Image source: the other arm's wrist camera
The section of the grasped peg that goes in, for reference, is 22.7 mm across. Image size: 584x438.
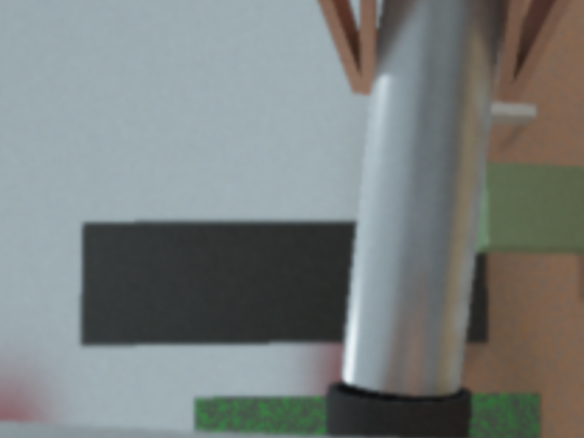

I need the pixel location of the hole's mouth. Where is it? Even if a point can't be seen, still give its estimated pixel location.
(399, 389)

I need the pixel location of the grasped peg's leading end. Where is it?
(400, 381)

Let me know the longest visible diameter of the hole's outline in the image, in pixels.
129

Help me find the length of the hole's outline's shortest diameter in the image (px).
23

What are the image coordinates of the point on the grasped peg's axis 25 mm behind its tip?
(415, 252)

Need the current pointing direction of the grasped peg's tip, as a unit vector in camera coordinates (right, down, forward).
[-0.10, 0.97, 0.20]

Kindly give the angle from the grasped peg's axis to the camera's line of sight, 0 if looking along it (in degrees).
78.5

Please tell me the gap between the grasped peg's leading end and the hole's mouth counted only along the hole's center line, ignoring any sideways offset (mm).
1.0

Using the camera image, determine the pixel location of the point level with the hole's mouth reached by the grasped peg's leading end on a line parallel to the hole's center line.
(400, 386)

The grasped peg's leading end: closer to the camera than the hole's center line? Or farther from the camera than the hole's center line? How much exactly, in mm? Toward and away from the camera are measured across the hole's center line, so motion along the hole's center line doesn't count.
Hard to tell from this view: somewhere between 2.0 mm closer and 11.0 mm farther. A closer look or another angle would help.

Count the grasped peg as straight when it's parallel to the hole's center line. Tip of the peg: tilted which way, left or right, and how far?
4.0° to the left

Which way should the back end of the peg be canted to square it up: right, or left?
It should be canted left.

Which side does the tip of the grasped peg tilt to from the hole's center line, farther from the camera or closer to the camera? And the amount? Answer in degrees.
1.7° farther

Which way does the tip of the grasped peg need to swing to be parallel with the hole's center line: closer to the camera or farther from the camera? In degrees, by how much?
1.7° closer
